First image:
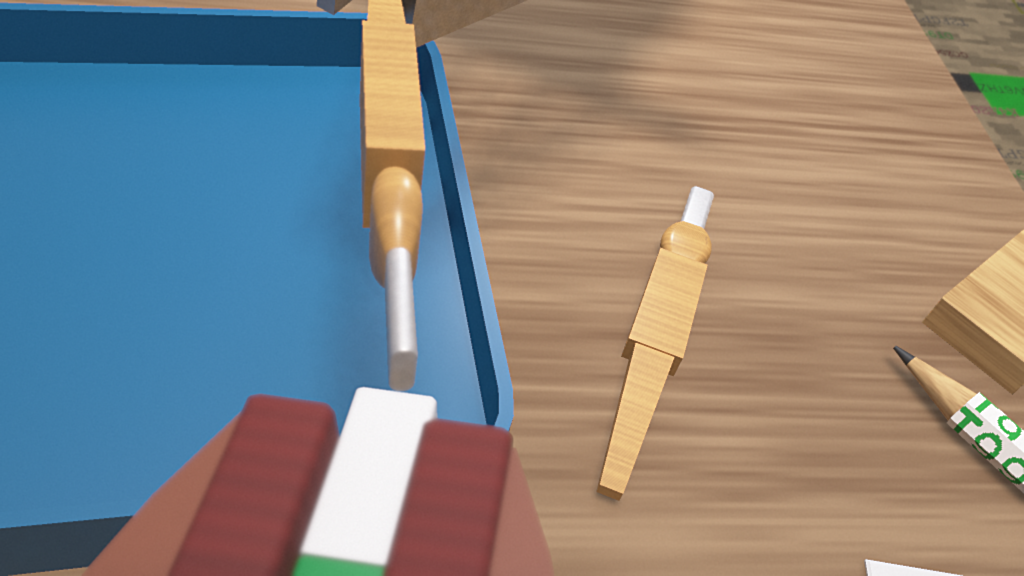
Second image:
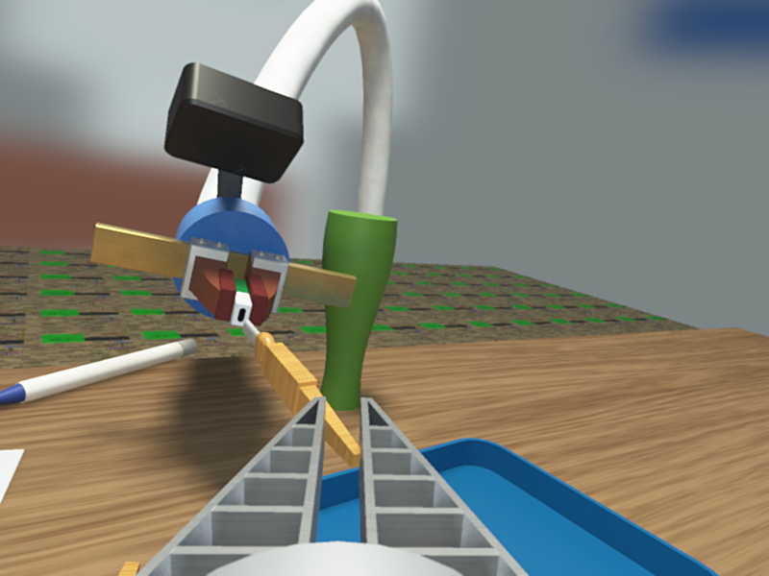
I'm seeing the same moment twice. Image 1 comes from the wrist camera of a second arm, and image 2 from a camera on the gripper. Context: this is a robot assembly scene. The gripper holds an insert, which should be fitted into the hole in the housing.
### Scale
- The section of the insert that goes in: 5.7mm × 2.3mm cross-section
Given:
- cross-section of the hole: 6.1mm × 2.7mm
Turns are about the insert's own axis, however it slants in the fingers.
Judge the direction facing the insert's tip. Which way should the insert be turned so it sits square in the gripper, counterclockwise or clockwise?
Clockwise
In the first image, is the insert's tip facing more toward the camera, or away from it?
Toward
